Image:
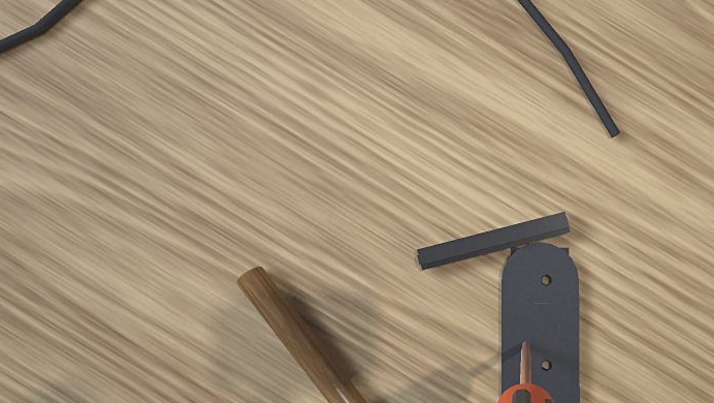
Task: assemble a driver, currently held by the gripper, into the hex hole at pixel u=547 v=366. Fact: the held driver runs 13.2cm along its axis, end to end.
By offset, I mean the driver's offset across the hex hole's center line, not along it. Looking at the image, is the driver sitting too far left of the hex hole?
Yes
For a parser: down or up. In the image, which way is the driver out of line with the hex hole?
up
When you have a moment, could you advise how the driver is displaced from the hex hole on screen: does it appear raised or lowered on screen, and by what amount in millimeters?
Raised, 8.2 mm
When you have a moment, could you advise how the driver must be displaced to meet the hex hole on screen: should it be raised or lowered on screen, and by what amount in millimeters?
Lowered, 8.2 mm
